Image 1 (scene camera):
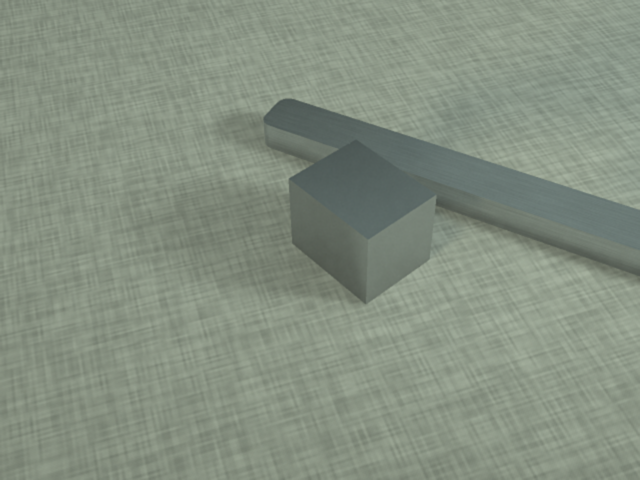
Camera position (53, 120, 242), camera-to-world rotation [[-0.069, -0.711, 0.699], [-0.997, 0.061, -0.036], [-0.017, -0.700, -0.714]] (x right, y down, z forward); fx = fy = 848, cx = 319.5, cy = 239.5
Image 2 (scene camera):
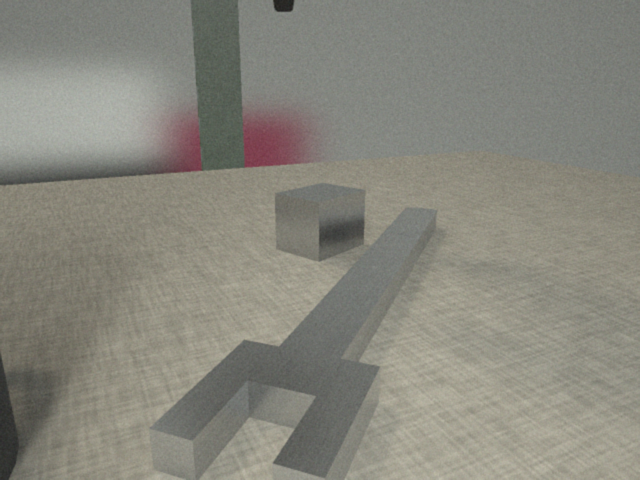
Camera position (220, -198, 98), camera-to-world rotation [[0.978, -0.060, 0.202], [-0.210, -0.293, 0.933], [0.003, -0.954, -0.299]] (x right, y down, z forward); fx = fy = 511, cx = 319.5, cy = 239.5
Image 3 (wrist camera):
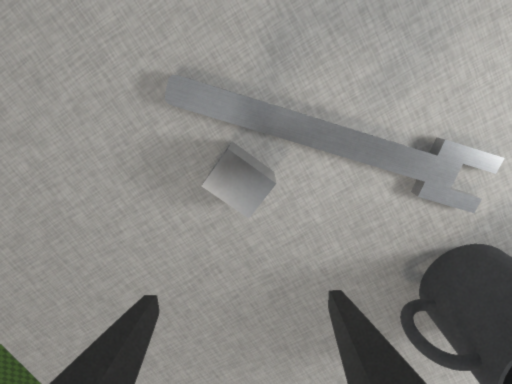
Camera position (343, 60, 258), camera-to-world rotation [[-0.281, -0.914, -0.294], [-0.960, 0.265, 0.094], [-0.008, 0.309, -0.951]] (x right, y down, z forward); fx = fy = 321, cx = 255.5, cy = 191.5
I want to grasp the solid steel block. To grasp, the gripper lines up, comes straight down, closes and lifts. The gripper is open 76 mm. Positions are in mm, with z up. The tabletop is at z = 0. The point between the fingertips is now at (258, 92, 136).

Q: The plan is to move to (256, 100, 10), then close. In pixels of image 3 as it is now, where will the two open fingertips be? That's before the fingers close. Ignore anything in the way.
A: (195, 210) and (287, 207)

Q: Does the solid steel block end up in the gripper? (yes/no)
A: no

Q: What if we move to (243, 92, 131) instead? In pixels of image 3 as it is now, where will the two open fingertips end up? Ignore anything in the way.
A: (173, 322) and (333, 318)

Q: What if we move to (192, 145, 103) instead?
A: (134, 375) and (255, 373)

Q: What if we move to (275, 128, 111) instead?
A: (96, 262) and (242, 257)

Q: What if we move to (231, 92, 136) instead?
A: (179, 349) and (340, 346)

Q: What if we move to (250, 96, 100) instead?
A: (176, 275) and (311, 271)

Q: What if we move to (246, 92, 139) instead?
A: (166, 329) and (335, 325)

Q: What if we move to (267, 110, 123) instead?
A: (124, 280) and (281, 276)

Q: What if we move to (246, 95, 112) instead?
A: (175, 293) and (318, 289)
